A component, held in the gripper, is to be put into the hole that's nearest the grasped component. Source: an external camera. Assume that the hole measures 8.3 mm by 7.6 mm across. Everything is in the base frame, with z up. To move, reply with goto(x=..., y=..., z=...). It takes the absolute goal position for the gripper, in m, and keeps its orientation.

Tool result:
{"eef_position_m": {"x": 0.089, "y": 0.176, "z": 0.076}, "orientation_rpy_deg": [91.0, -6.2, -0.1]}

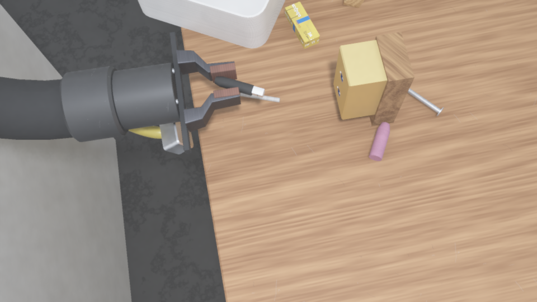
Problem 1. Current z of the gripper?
0.076
